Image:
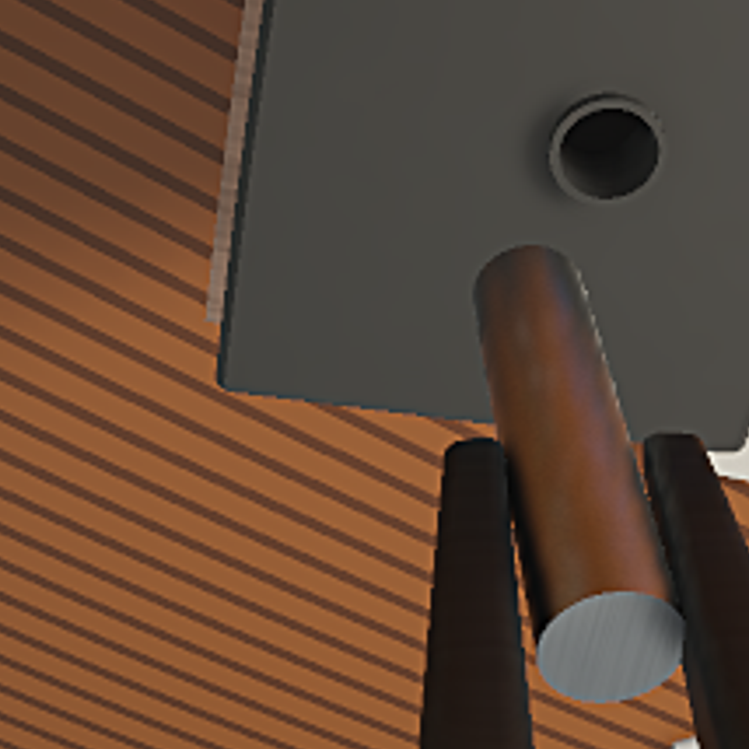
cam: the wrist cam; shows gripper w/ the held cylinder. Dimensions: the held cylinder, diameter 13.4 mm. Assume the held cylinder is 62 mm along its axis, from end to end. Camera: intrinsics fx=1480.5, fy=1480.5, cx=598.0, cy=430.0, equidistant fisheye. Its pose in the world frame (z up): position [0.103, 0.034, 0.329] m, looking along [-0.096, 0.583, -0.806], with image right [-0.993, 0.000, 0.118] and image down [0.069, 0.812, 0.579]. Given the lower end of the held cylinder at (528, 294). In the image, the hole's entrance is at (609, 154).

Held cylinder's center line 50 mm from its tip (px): (592, 564)
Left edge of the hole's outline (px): (559, 165)
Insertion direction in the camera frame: [-0.12, -0.58, 0.81]
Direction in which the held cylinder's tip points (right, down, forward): [-0.16, -0.58, 0.80]
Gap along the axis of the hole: 31.7 mm
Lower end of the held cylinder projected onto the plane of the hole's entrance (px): (510, 179)
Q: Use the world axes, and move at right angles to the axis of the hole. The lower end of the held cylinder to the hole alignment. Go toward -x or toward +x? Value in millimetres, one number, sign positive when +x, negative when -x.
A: -13.8
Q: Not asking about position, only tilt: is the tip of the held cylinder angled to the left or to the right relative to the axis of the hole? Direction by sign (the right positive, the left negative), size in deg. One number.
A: -2
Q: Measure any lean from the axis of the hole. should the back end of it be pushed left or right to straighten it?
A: left
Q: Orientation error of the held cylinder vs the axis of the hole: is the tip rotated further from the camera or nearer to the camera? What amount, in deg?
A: 0 degrees
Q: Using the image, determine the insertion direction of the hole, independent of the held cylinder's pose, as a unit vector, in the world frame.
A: [0.00, 0.00, -1.00]
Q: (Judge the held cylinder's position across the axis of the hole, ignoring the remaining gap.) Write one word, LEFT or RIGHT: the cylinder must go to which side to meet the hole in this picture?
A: RIGHT
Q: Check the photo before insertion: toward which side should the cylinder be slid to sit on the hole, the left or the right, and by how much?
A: The right, 14.1 mm
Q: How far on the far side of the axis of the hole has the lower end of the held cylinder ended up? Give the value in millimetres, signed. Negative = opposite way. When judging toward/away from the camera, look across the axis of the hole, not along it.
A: 0.5
